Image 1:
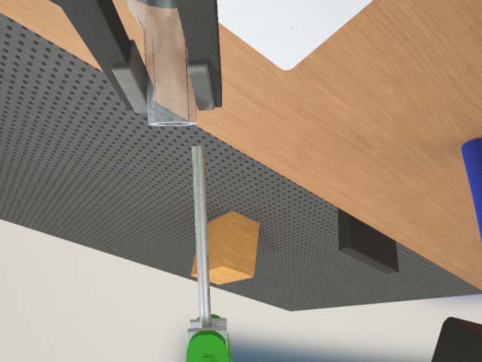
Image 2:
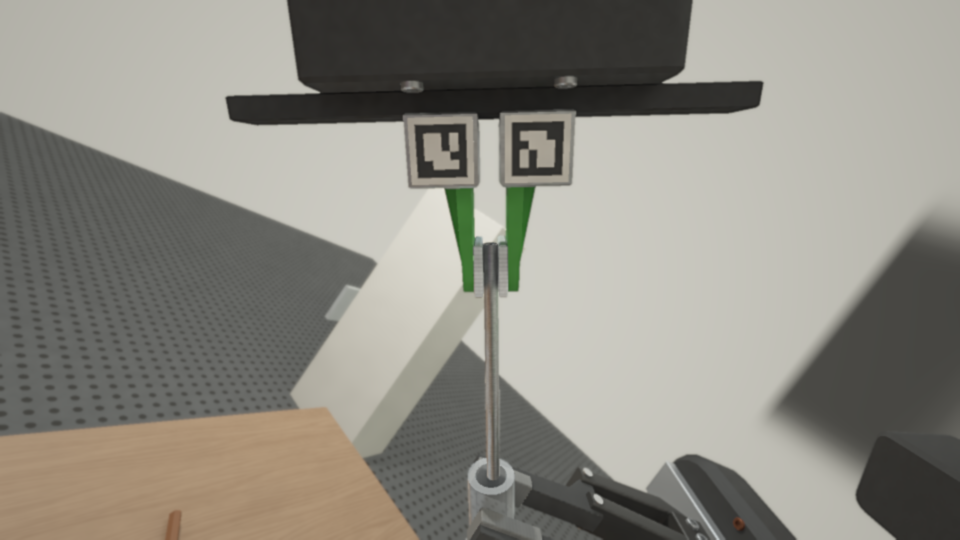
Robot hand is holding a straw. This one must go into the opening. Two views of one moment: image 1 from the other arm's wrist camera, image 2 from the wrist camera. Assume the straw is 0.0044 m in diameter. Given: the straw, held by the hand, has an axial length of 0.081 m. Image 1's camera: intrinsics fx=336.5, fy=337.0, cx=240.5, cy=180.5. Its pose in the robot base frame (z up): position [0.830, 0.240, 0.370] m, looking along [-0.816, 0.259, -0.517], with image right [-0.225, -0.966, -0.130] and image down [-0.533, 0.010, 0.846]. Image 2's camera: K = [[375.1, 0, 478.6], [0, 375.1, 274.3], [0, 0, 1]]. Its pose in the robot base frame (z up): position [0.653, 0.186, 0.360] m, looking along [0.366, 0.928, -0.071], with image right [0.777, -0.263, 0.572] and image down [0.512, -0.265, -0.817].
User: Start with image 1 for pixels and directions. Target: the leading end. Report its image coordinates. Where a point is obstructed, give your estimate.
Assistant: (197, 146)

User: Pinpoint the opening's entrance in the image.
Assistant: (173, 124)

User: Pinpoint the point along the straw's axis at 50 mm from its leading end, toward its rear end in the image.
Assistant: (203, 279)

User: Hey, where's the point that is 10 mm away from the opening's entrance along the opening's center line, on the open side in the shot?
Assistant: (174, 151)

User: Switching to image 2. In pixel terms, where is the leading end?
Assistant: (493, 475)

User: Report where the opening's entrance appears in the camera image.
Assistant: (491, 475)

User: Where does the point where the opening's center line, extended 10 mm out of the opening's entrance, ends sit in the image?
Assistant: (490, 452)

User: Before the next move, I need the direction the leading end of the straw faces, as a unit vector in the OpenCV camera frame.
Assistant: [0.02, 0.96, 0.28]

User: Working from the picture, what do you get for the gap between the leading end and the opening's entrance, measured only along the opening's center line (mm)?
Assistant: 8 mm

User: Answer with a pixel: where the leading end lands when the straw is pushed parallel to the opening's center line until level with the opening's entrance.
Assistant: (493, 494)

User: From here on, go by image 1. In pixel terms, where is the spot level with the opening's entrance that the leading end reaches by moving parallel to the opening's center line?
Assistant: (196, 123)

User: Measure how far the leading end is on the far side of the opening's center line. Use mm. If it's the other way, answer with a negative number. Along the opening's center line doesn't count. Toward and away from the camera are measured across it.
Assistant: -2

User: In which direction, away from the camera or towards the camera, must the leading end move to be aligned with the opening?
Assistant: away

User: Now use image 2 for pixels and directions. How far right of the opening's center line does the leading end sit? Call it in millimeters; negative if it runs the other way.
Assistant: 1

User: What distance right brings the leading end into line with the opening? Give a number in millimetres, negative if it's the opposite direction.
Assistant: -1
